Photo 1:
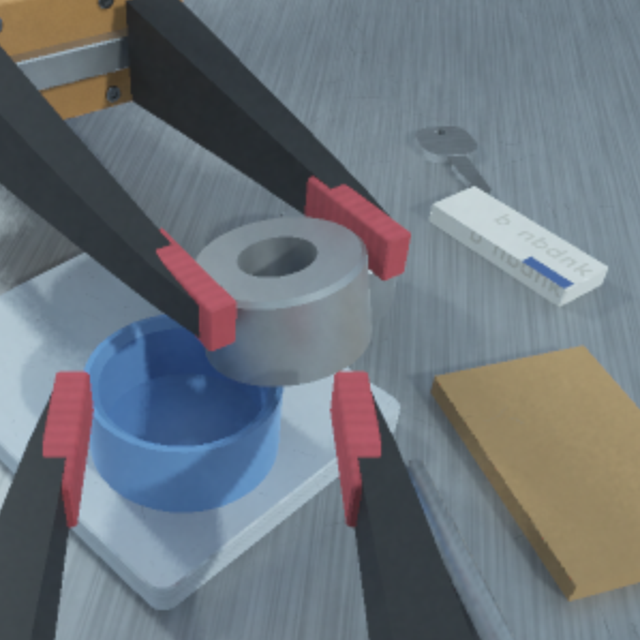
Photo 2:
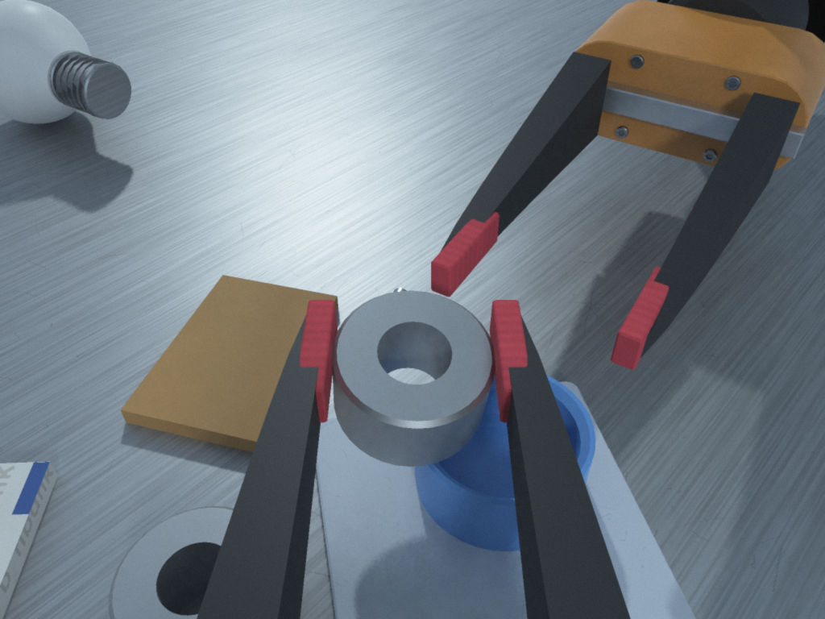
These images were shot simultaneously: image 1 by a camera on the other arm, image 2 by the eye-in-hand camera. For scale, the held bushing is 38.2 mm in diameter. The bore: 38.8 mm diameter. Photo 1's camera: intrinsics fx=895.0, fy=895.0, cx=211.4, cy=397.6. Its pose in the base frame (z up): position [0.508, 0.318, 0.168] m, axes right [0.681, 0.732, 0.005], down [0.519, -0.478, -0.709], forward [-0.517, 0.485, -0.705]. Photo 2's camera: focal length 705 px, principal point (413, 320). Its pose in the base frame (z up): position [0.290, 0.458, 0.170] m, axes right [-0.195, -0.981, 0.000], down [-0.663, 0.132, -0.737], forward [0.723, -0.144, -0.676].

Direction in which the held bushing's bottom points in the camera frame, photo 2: [-0.07, 0.59, 0.80]
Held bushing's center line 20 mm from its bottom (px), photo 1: (277, 258)
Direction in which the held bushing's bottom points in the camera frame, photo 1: [0.16, 0.78, 0.60]
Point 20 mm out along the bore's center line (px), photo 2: (512, 374)

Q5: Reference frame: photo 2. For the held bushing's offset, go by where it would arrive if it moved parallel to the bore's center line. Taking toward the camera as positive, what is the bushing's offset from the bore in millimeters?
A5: -3.3 mm

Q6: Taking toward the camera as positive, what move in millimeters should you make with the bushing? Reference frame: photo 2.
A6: 3.3 mm

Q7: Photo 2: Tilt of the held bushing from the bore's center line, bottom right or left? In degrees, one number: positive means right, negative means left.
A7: -5

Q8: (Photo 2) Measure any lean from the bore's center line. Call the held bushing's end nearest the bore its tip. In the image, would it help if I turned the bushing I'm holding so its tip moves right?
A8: Yes

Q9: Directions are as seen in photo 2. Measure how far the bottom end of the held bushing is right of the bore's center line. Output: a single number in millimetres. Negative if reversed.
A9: -24.8

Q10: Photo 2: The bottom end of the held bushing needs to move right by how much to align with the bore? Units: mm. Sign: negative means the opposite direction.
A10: 24.8
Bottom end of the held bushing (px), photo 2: (408, 397)
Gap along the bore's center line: 5.5 mm
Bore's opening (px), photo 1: (183, 377)
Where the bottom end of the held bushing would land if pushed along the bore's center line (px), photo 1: (285, 353)
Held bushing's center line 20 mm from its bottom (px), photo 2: (414, 353)
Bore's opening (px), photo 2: (504, 428)
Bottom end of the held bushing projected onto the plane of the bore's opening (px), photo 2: (408, 411)
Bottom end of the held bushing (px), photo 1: (287, 335)

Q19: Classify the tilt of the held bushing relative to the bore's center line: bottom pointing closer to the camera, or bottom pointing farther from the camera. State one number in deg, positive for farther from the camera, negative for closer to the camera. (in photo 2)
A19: 11

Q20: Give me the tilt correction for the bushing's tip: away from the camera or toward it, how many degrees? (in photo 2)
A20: Toward the camera, 11°
